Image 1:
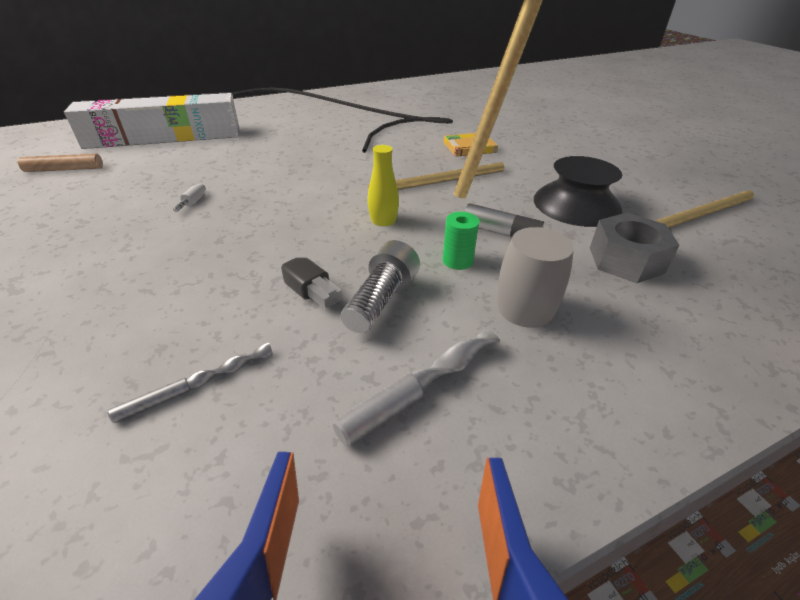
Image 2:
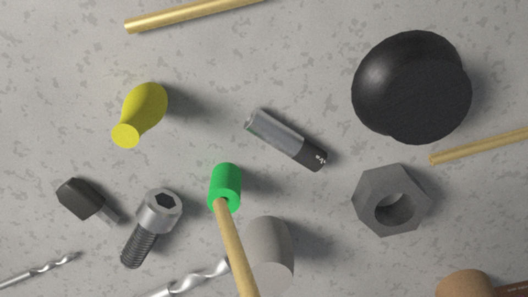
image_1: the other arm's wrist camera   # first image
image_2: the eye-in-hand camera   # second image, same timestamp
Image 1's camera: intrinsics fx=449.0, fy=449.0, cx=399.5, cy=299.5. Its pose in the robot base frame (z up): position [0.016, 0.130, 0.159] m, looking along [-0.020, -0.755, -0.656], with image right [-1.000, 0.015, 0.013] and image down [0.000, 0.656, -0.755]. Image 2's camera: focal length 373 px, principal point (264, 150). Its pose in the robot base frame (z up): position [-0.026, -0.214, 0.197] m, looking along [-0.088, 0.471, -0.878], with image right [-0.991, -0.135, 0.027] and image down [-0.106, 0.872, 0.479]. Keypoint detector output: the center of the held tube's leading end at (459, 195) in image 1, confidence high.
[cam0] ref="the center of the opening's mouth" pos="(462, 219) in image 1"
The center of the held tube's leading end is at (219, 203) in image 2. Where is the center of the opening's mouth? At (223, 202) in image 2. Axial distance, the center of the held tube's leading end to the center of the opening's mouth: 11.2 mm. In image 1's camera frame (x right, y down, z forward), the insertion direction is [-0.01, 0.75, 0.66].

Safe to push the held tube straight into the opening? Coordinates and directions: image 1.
Not yet. Tilt the held tube's back end 14 degrees left and 7 degrees closer to the camera, pivoting on its tip. Move the held tube 0.31 cm right and 0.67 cm closer to the camera. Then push it straight in.
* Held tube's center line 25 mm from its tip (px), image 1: (476, 152)
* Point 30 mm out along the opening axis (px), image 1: (468, 169)
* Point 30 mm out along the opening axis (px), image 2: (219, 239)
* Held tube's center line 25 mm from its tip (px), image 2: (229, 233)
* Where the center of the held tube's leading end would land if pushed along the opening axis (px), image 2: (221, 191)
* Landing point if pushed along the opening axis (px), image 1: (457, 213)
